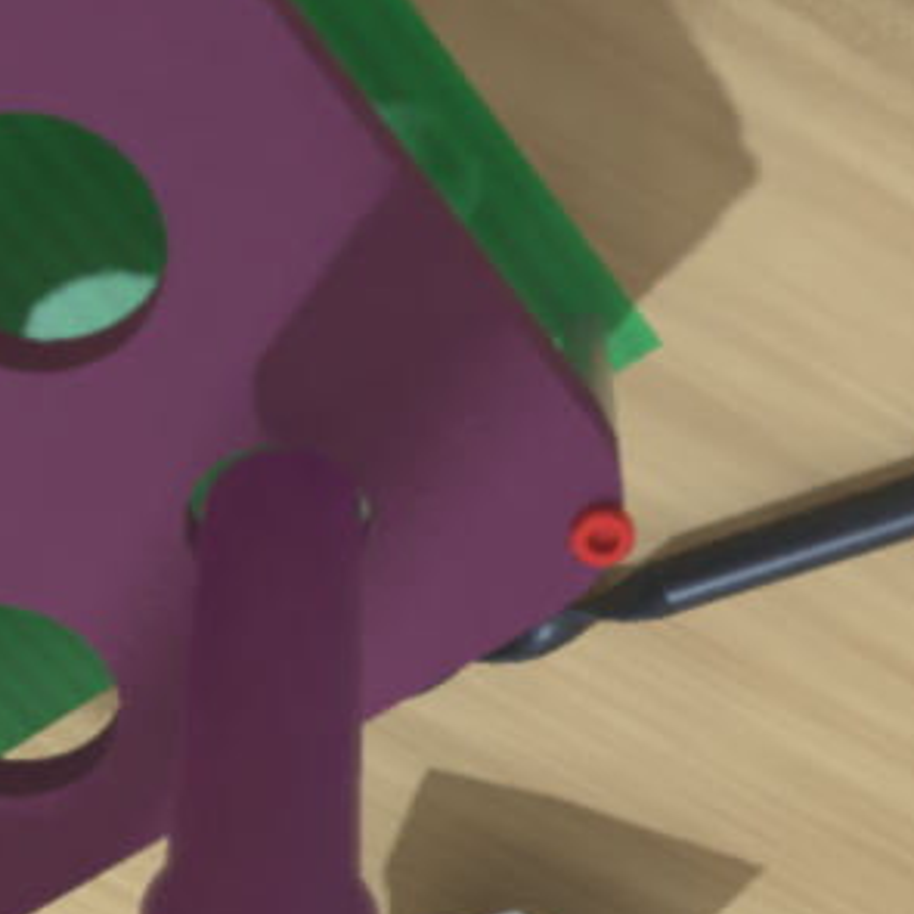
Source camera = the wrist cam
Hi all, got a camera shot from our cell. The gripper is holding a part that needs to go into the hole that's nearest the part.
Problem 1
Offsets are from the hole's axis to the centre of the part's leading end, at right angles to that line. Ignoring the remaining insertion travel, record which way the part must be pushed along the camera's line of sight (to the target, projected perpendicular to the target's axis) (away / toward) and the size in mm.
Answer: Away, 8.6 mm
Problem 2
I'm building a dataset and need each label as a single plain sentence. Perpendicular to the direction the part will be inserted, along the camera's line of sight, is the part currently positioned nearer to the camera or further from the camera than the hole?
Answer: It is positioned nearer to the camera.
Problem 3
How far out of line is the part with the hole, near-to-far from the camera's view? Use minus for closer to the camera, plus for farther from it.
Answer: -8.6 mm
